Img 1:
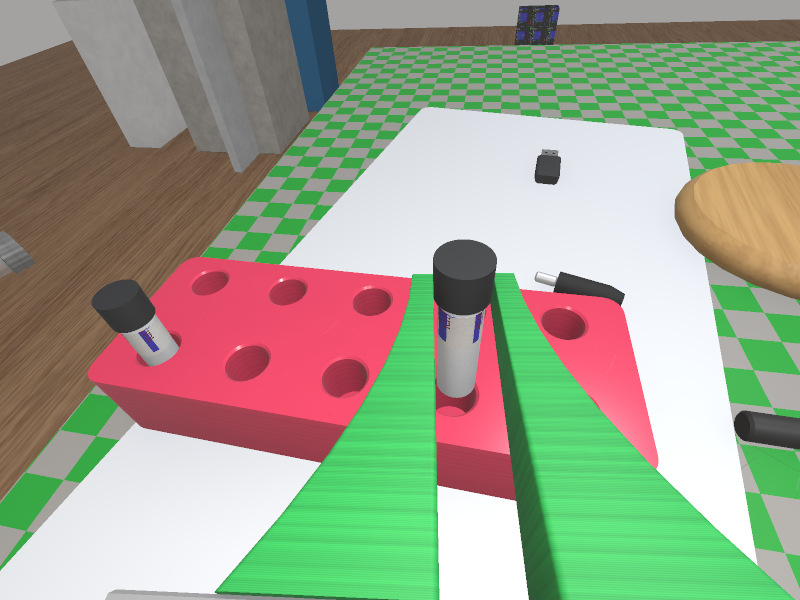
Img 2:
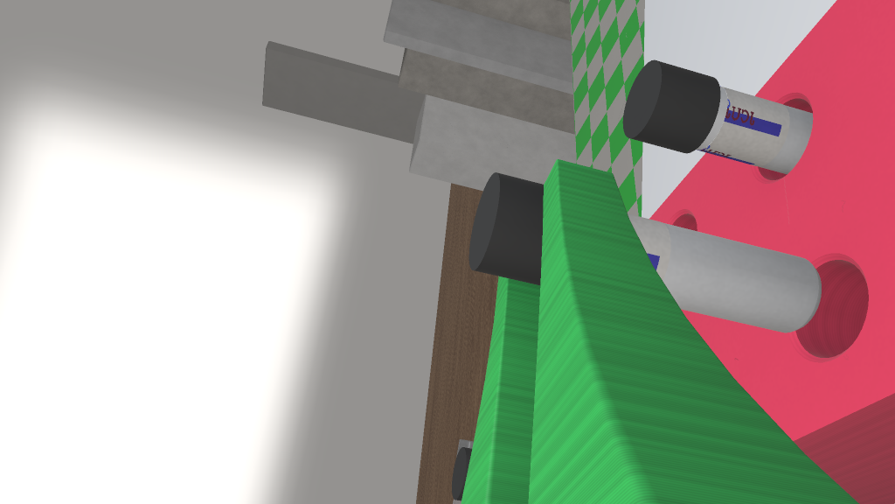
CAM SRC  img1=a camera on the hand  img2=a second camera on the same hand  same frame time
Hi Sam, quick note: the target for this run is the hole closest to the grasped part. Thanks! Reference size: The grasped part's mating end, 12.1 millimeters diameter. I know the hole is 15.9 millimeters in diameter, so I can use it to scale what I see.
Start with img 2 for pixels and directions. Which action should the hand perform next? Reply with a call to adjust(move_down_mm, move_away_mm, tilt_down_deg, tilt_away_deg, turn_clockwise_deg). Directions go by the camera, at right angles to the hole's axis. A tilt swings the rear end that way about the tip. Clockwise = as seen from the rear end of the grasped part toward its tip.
adjust(0.7, 0.5, 0, 0, 0)
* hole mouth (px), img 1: (452, 392)
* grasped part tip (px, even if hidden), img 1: (455, 382)
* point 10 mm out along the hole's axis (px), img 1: (453, 375)
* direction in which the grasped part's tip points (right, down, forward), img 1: [0.06, 0.70, 0.71]
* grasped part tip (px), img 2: (796, 296)
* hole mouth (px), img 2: (824, 307)
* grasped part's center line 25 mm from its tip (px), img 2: (650, 261)
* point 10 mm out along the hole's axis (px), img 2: (768, 293)
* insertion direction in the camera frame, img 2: [0.96, 0.22, 0.16]
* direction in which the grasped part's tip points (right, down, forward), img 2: [0.96, 0.22, 0.16]
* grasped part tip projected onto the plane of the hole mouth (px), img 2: (827, 303)
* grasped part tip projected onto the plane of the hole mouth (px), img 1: (454, 392)
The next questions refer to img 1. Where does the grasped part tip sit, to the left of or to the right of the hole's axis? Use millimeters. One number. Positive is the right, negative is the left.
0.8
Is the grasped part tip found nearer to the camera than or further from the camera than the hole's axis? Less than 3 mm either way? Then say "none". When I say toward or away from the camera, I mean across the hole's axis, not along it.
none
